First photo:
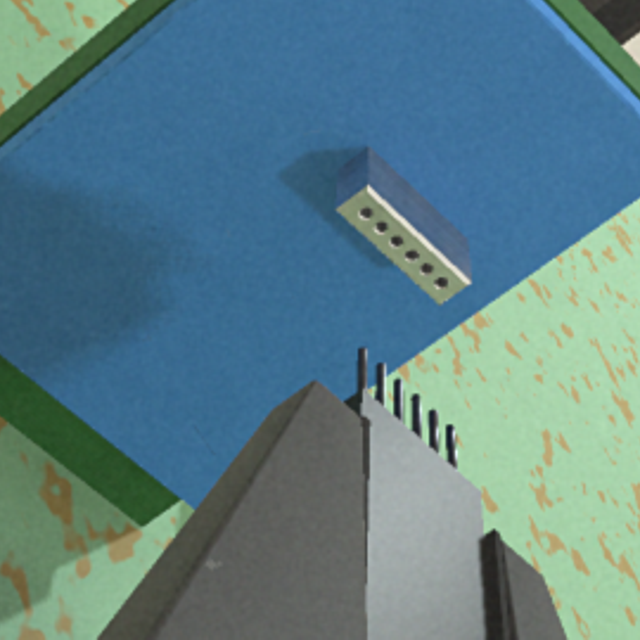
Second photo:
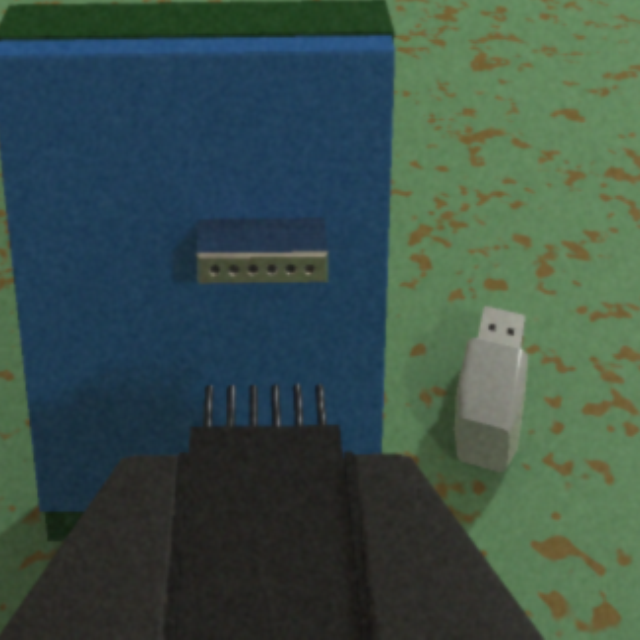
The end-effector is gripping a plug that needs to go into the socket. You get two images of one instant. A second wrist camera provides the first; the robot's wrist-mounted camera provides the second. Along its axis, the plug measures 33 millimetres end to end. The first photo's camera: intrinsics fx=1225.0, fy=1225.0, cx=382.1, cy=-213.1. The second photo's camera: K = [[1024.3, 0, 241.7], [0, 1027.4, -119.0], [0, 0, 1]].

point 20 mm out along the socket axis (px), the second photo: [264, 387]
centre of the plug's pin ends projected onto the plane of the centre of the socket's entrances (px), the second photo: [262, 269]
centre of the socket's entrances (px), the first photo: [404, 248]
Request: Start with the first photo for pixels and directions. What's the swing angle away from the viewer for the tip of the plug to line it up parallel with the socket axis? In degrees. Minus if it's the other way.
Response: 0.1
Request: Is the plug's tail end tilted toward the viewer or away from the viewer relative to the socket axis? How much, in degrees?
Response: away, 0.1°
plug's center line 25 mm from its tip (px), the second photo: [268, 601]
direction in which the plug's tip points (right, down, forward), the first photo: [0.01, -0.33, 0.95]
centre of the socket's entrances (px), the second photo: [262, 269]
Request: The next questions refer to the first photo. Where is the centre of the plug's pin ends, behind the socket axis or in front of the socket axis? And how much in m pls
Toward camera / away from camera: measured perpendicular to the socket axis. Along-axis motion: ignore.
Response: 0.000 m
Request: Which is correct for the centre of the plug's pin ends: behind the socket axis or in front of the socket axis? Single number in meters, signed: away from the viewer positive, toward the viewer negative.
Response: 0.000
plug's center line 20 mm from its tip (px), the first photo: [410, 584]
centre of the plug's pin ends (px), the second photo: [264, 387]
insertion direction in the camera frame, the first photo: [0.01, -0.32, 0.95]
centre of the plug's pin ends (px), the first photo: [407, 390]
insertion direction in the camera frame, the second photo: [0.01, -0.32, 0.95]
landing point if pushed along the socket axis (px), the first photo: [405, 248]
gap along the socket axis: 0.020 m
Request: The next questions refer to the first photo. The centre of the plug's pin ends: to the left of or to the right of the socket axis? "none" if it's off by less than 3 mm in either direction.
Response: none
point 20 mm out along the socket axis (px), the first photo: [406, 389]
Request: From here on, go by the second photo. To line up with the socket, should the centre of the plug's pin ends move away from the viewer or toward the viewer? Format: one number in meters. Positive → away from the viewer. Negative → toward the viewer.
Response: 0.000
